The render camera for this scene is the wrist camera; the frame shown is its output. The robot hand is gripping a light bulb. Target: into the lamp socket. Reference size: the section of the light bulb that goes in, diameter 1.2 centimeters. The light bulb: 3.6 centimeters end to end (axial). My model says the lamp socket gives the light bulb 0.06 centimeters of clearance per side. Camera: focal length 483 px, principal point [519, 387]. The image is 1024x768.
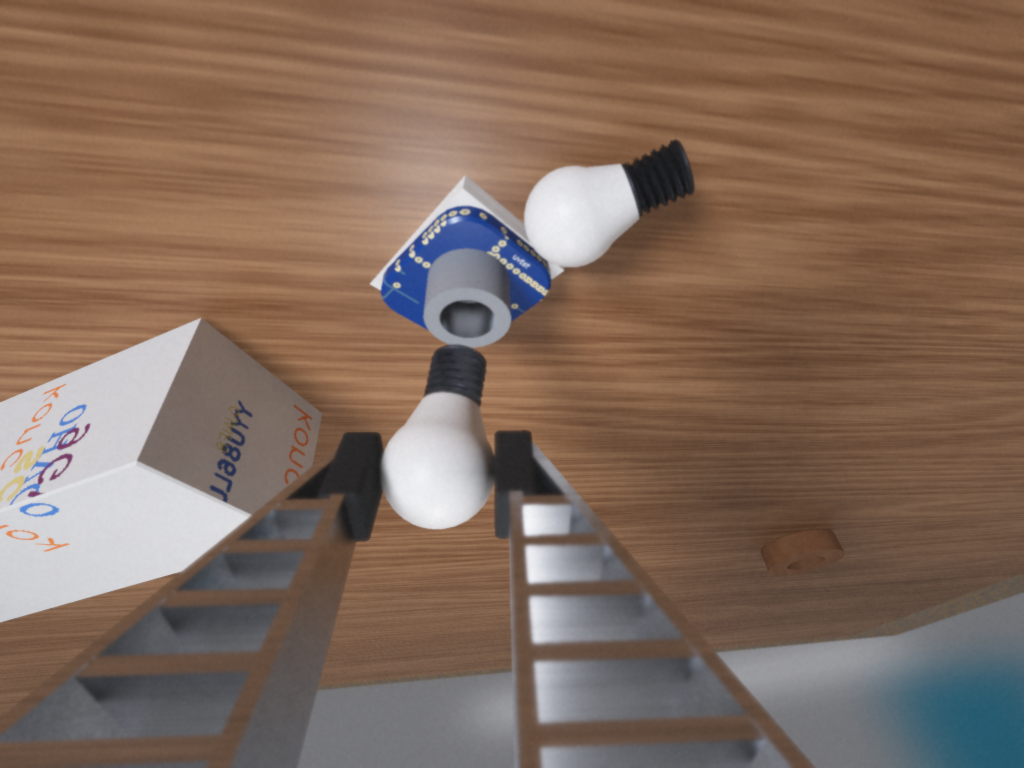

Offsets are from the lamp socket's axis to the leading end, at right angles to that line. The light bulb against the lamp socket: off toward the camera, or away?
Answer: toward the camera
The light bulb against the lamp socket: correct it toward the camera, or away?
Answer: away
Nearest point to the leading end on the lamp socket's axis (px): [465, 367]
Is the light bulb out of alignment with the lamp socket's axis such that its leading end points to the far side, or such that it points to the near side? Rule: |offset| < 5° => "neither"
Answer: neither
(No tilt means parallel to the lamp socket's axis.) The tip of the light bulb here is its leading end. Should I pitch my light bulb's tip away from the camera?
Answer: Yes.
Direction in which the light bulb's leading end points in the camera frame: [0.09, -0.84, 0.53]
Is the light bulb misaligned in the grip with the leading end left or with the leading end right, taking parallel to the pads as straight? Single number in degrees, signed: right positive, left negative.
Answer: 7
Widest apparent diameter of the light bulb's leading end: 54 px
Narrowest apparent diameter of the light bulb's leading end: 30 px
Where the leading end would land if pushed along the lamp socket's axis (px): [462, 312]
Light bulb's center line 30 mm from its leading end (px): [434, 494]
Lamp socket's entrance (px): [467, 319]
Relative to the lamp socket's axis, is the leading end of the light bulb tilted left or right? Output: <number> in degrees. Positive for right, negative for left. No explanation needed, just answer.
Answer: 6
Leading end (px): [460, 359]
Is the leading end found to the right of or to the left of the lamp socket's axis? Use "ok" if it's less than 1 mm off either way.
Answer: Left
